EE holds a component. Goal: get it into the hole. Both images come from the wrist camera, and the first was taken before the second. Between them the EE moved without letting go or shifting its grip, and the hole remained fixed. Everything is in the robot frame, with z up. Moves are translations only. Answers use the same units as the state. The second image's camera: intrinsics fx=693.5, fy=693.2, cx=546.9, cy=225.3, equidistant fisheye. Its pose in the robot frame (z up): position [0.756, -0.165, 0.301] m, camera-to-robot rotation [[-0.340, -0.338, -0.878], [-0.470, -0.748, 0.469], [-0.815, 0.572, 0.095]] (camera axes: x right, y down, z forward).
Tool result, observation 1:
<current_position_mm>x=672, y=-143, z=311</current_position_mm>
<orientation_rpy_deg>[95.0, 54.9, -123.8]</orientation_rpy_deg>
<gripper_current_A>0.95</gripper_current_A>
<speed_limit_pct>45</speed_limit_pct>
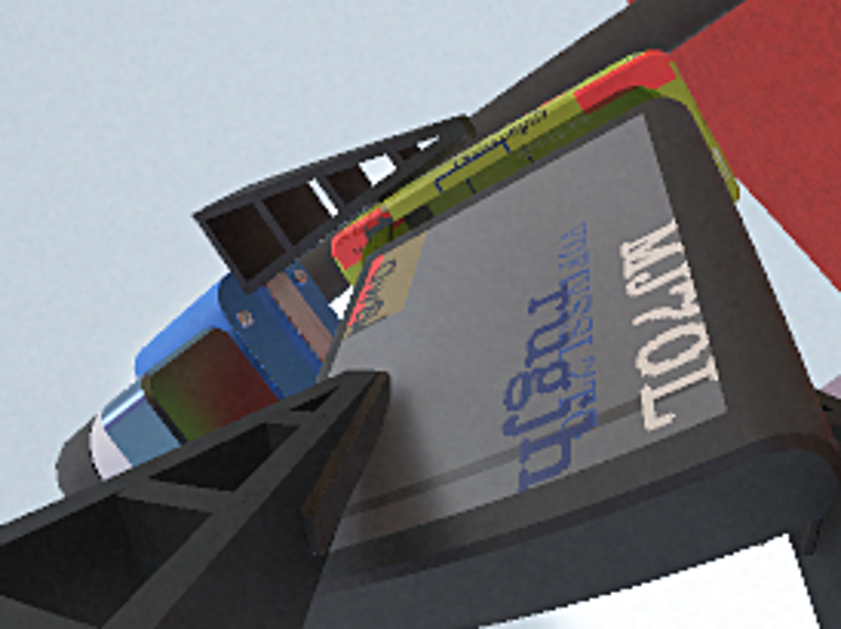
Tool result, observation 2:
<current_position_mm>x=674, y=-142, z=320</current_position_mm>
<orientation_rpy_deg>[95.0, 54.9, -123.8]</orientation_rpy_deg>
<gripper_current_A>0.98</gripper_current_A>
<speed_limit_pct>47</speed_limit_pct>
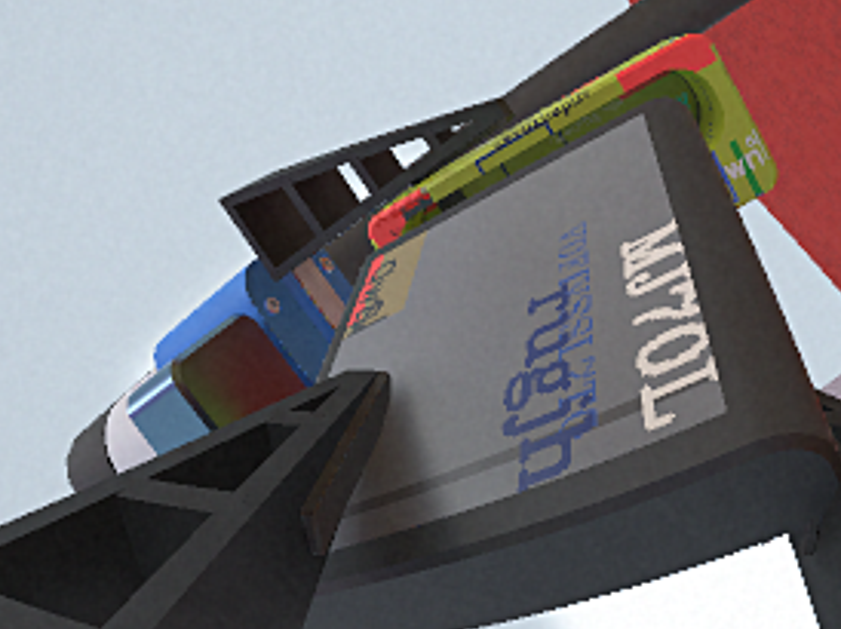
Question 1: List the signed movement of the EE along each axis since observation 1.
x=2, y=1, z=9

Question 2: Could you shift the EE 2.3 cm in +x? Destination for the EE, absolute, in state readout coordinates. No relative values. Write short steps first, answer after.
Now at x=674, y=-142, z=320
Move by x=23, y=0, z=0
x: 674 + 23 = 697
y: -142 + 0 = -142
z: 320 + 0 = 320
Final answer: x=697, y=-142, z=320

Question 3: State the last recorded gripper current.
0.98 A
